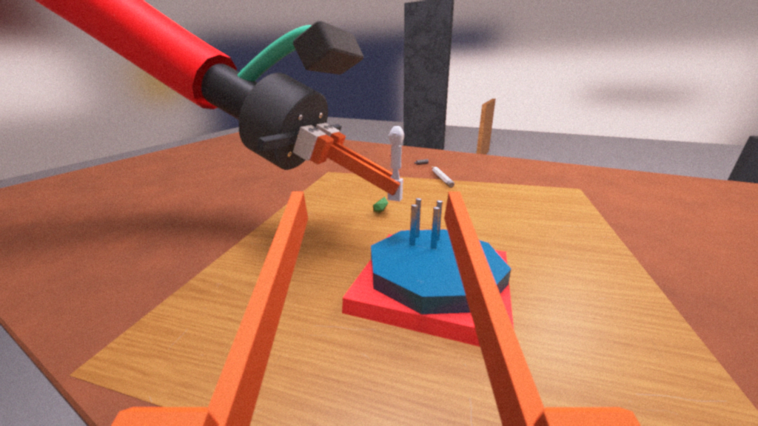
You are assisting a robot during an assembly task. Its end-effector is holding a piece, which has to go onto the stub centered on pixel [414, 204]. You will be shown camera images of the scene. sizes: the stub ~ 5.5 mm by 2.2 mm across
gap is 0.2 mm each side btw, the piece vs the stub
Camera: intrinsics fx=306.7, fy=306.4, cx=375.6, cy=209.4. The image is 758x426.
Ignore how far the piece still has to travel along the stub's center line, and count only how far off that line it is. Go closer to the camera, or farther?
Closer.
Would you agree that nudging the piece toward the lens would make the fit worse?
No
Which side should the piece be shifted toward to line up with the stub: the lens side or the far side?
the lens side
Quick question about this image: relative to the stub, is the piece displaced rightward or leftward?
It's displaced leftward.
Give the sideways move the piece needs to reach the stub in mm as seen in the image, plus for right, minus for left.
+17.0 mm
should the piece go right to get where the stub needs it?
yes
